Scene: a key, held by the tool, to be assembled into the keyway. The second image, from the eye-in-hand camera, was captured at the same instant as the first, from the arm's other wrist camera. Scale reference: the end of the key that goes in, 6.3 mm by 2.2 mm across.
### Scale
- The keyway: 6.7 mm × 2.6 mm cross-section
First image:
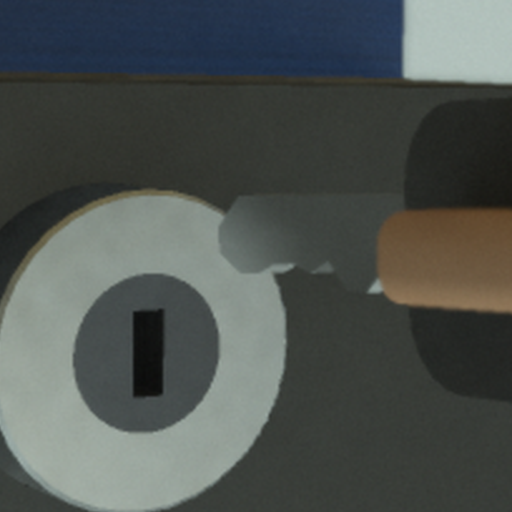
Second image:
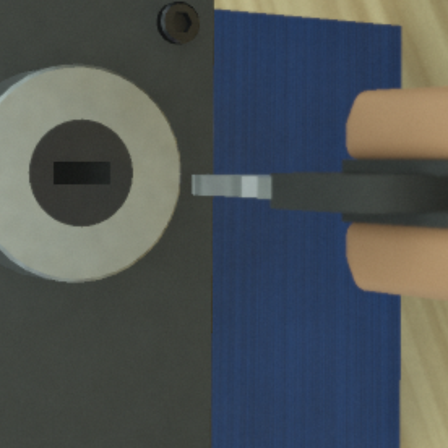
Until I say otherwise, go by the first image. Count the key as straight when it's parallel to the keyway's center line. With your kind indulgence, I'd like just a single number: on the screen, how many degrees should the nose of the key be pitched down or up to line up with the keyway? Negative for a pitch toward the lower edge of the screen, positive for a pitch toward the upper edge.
+4°

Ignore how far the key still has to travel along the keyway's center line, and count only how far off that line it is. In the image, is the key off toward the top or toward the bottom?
Top

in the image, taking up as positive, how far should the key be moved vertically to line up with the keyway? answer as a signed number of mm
-9.7 mm
